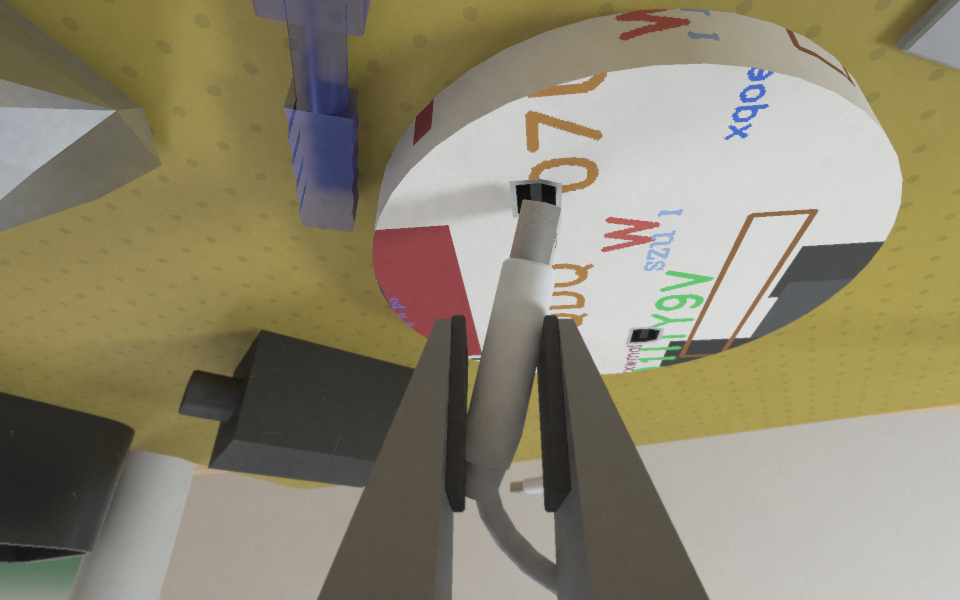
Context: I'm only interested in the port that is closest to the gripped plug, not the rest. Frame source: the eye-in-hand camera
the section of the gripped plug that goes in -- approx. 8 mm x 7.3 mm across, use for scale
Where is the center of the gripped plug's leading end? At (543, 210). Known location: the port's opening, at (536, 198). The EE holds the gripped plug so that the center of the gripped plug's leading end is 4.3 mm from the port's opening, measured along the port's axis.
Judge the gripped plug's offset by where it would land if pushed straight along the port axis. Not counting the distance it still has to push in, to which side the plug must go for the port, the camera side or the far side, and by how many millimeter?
To the far side, 1.3 mm.

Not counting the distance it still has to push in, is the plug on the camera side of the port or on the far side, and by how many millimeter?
On the camera side, 1.3 mm.

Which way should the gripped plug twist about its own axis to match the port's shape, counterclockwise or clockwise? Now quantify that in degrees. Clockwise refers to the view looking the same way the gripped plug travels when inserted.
1° clockwise

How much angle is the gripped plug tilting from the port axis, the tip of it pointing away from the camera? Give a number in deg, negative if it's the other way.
-18

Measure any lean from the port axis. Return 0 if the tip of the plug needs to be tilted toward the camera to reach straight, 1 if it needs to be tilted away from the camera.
1

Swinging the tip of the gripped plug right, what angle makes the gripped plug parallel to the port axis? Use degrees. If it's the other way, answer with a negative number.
-16

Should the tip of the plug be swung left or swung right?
It should be swung left.

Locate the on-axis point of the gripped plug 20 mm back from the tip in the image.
(521, 309)

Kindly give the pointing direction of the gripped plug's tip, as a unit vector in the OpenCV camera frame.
[0.23, -0.96, 0.18]

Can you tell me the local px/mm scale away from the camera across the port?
3.4

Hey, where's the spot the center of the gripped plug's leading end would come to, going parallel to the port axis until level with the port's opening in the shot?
(542, 193)

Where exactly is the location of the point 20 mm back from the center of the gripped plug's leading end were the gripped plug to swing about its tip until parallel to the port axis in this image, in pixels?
(549, 297)

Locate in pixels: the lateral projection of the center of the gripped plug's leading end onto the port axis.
(537, 215)
